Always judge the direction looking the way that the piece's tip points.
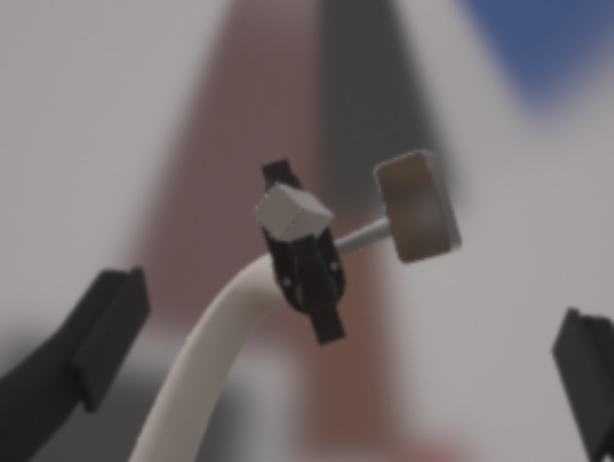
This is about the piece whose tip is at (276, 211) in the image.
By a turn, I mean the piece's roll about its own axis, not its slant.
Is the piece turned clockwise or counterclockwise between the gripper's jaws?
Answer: Clockwise
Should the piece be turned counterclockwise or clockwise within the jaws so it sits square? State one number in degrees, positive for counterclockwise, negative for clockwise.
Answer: +28
